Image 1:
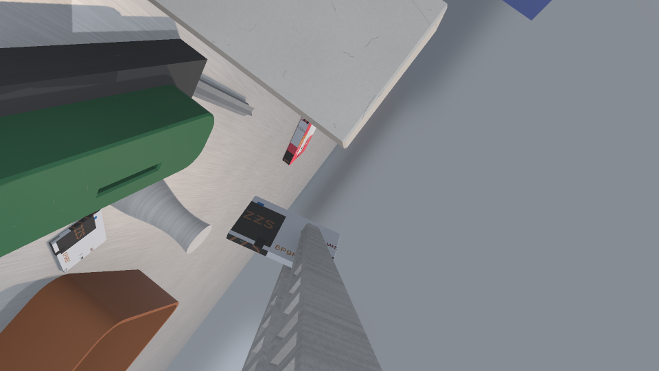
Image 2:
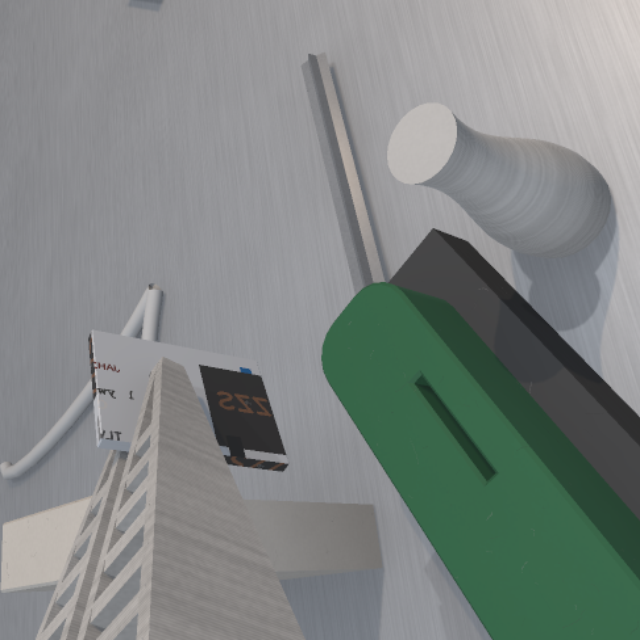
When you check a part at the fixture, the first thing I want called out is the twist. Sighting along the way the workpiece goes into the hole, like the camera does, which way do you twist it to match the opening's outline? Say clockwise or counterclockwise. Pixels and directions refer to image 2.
counterclockwise
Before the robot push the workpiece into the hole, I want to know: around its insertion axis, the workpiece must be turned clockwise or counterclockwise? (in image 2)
Counterclockwise
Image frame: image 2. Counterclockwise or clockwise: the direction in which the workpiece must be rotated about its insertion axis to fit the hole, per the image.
counterclockwise
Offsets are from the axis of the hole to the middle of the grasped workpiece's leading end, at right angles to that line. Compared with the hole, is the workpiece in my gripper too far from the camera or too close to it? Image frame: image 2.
It's too far from the camera.
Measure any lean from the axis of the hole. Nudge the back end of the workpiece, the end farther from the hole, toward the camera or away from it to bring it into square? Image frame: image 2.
Toward the camera
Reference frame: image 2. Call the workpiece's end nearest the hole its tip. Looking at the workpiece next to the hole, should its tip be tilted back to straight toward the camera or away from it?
Its tip should be tilted back away from the camera.
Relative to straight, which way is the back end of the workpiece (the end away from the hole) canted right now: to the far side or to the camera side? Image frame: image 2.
Far side
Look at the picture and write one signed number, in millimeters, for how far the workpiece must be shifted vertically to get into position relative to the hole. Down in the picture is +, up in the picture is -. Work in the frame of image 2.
-2.2 mm
